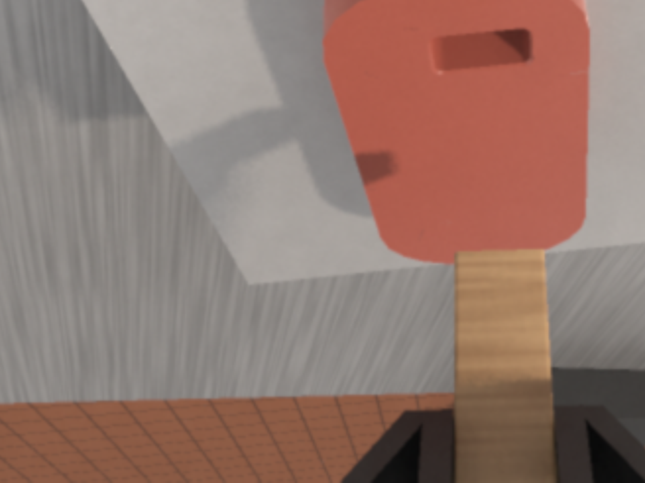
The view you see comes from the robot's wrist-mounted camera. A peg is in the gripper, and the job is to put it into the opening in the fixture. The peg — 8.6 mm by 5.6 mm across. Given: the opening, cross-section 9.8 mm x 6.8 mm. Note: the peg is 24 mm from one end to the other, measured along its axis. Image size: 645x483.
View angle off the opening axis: 60 degrees
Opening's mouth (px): [481, 52]
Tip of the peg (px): [499, 261]
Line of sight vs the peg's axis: 69 degrees
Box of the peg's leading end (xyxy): [454, 249, 544, 273]

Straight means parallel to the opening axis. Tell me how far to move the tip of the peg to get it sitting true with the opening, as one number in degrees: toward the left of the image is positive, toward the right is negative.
4°

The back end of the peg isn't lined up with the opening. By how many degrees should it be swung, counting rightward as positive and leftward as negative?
+4°
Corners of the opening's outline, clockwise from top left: [429, 39], [529, 28], [530, 64], [435, 74]
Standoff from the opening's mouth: 16 mm
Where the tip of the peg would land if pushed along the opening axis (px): [486, 109]
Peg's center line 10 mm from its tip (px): [502, 374]

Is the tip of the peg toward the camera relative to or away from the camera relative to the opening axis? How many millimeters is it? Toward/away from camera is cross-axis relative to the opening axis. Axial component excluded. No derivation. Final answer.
12 mm away

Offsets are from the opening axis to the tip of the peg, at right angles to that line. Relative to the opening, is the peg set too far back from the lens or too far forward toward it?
Too far back from the lens, 12 mm.
